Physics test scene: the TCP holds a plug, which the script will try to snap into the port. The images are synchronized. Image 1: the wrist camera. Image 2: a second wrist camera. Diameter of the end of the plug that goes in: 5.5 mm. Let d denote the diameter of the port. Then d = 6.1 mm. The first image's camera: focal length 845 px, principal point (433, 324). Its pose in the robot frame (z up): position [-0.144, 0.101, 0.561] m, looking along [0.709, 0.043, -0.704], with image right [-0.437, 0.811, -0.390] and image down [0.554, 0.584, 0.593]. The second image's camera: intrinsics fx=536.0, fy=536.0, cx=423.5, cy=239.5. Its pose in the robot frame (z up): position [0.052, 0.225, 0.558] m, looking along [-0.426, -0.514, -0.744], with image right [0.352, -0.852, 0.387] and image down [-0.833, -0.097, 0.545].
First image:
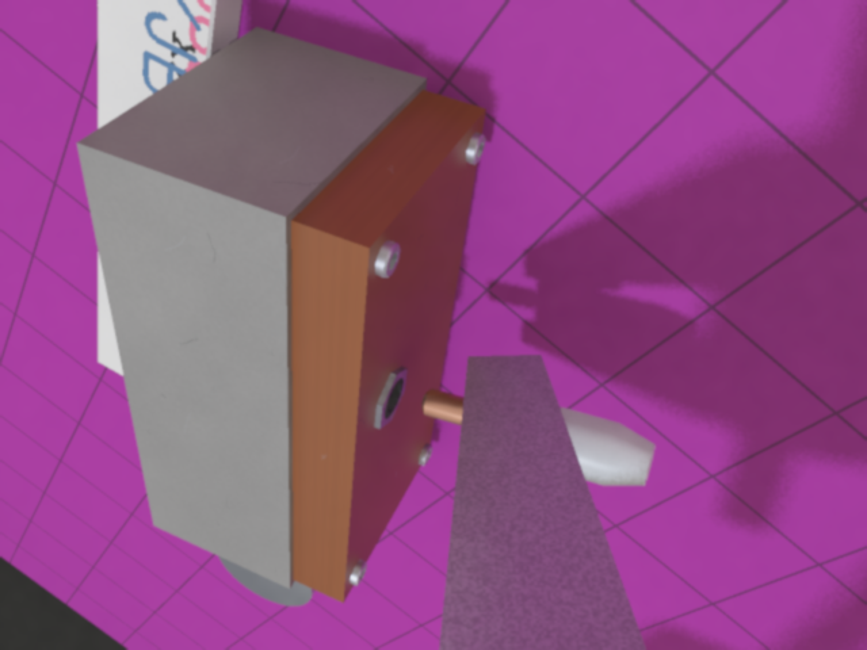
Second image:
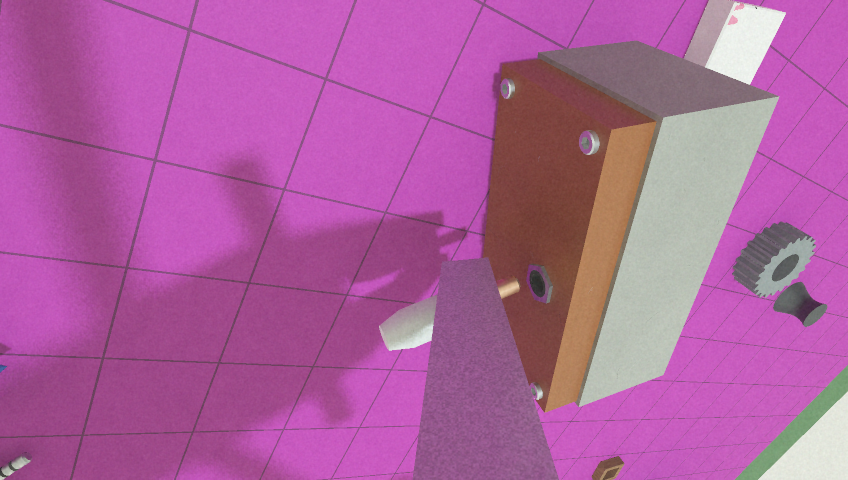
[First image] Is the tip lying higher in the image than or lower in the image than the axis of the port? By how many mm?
higher, 1.9 mm
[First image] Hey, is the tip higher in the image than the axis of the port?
yes
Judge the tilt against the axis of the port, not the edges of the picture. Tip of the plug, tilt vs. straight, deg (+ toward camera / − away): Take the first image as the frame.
-7°
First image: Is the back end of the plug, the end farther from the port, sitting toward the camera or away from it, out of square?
Toward the camera
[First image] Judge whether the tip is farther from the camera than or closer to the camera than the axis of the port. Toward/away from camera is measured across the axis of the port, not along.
farther
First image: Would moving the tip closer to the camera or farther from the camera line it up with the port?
closer
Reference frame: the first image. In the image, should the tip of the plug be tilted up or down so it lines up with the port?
up
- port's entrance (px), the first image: (393, 398)
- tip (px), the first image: (425, 400)
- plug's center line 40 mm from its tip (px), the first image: (628, 458)
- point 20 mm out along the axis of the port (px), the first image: (489, 436)
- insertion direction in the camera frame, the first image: [-0.91, -0.34, 0.22]
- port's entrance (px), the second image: (537, 283)
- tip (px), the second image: (516, 282)
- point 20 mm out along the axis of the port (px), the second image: (479, 300)
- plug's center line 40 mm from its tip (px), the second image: (396, 332)
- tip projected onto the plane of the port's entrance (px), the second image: (532, 278)
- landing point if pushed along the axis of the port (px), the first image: (399, 390)
